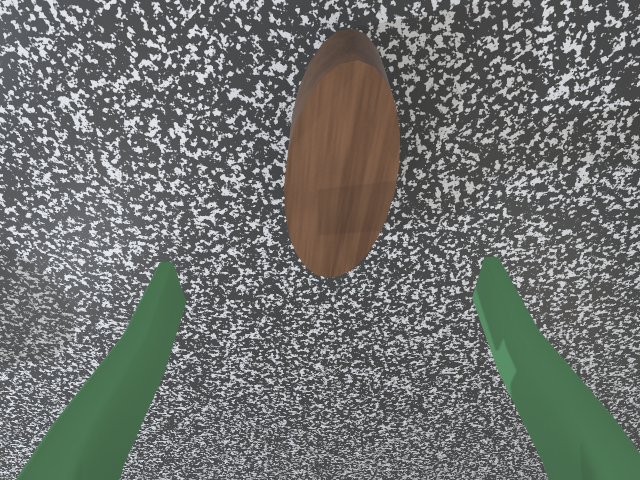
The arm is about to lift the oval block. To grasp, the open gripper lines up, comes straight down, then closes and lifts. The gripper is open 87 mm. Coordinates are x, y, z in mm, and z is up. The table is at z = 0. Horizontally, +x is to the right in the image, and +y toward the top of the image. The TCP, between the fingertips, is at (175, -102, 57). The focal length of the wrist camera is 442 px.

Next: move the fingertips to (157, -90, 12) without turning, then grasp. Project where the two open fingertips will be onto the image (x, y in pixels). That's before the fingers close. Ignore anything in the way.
(154, 168) and (399, 163)

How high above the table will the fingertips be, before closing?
12 mm

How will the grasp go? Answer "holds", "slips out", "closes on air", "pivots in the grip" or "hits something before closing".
holds
